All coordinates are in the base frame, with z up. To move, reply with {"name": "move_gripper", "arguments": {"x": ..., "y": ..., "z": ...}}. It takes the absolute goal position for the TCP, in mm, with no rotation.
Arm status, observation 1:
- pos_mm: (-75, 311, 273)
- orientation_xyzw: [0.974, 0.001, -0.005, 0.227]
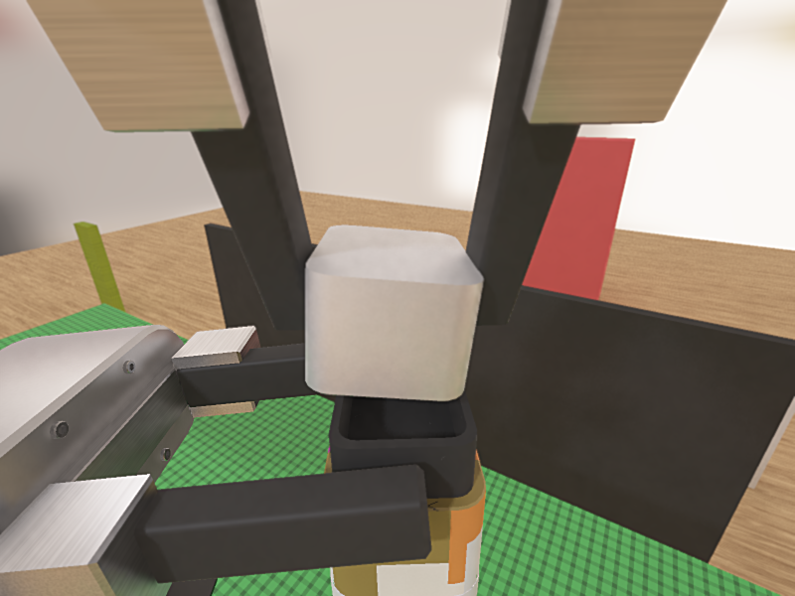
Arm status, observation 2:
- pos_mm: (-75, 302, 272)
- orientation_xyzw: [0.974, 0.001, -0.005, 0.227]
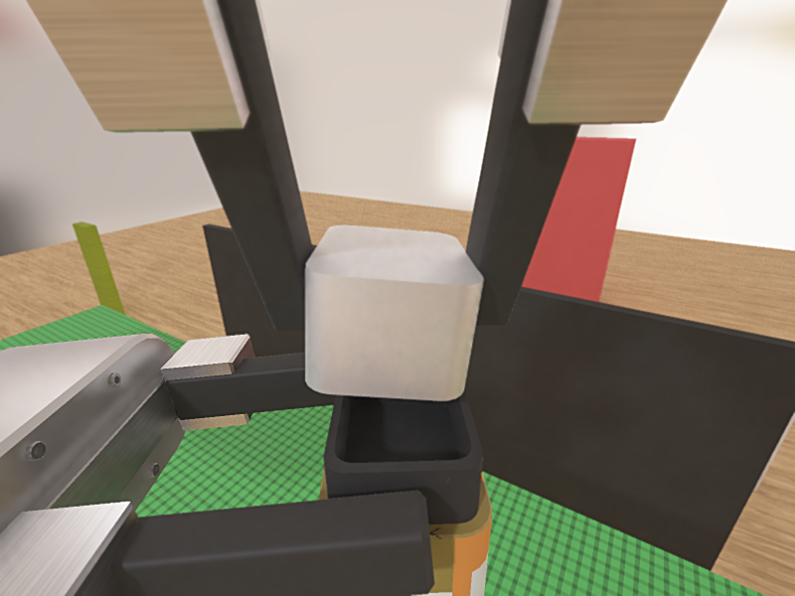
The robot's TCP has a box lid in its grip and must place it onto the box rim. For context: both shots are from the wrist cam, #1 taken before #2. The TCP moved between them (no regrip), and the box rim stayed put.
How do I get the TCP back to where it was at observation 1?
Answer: {"name": "move_gripper", "arguments": {"x": -75, "y": 311, "z": 273}}

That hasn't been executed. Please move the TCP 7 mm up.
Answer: {"name": "move_gripper", "arguments": {"x": -75, "y": 302, "z": 279}}
